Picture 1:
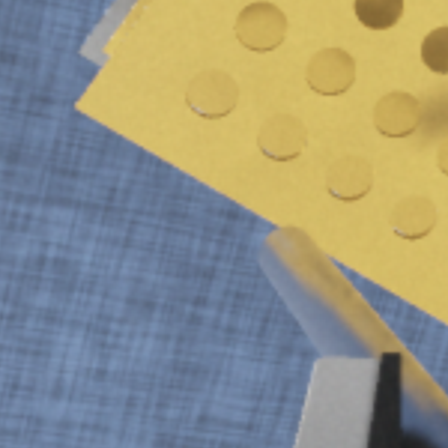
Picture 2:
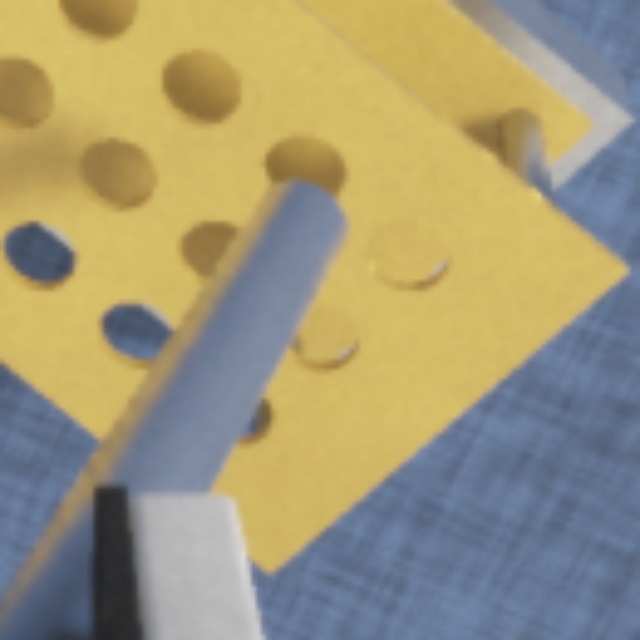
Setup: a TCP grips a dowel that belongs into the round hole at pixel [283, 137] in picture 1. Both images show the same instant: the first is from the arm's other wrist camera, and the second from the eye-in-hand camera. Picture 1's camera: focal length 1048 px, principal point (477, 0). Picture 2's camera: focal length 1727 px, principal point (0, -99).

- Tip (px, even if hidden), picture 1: (285, 251)
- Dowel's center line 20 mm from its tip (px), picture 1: (331, 312)
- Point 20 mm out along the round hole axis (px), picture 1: (287, 189)
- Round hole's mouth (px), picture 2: (304, 172)
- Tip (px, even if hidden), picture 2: (304, 219)
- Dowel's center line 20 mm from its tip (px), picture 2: (219, 360)
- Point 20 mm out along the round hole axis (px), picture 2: (292, 284)
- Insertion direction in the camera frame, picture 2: [0.21, -0.33, 0.92]
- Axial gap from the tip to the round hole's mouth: 22.8 mm
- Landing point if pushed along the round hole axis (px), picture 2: (316, 97)
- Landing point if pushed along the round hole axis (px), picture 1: (280, 184)
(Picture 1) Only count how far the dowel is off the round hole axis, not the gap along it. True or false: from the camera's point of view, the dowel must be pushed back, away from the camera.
False
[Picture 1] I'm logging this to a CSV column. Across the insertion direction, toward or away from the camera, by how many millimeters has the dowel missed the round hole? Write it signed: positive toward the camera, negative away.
-7.9
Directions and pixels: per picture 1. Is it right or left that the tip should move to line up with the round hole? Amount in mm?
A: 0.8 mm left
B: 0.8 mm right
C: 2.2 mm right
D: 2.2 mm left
B
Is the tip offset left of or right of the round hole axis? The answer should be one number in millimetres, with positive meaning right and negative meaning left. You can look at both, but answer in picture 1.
-0.8
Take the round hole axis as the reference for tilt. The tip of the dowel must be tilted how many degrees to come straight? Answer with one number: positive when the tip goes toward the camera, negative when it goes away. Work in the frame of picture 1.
+3°
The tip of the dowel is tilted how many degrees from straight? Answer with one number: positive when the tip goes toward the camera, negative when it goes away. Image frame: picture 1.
-3°
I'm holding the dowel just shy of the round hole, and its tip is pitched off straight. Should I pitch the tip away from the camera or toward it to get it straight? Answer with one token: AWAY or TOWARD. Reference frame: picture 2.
AWAY
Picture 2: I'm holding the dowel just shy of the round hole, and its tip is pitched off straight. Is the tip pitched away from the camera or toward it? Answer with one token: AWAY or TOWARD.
TOWARD
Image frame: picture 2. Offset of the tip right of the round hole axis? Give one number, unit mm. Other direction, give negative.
0.4
